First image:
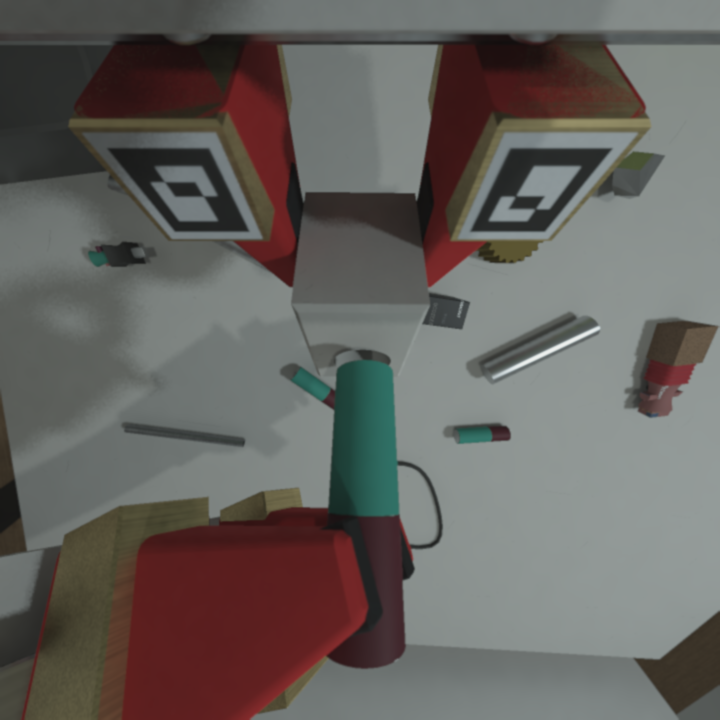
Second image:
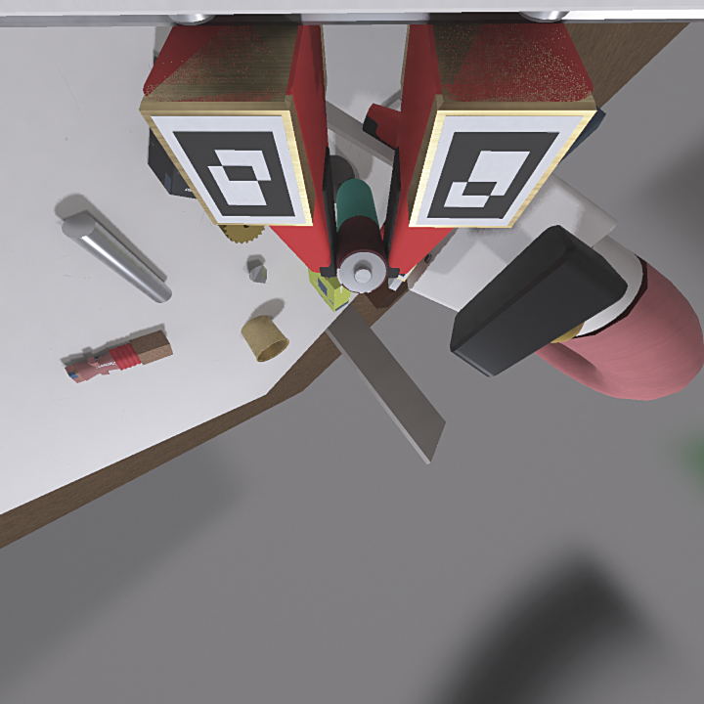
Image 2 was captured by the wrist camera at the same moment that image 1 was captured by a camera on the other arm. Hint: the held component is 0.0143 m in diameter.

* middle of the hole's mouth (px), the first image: (362, 362)
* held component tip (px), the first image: (364, 371)
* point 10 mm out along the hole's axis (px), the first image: (362, 394)
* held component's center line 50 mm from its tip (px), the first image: (362, 644)
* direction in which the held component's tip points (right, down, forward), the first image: [0.02, -0.89, 0.45]
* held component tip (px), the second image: (354, 198)
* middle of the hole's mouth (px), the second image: (334, 180)
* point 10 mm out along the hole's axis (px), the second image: (332, 190)
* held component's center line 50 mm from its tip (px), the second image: (362, 273)
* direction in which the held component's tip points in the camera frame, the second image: [-0.04, -0.79, 0.62]
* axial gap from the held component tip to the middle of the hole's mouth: 6.5 mm
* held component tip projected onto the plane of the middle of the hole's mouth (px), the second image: (354, 192)
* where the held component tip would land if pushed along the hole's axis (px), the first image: (364, 348)
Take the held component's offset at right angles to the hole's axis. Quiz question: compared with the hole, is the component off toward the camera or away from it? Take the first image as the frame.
Toward it
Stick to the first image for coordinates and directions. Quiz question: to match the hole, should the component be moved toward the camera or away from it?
Away from it
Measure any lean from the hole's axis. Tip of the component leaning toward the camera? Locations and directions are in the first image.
No
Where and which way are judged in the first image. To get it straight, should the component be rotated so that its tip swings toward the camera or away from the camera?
Toward the camera
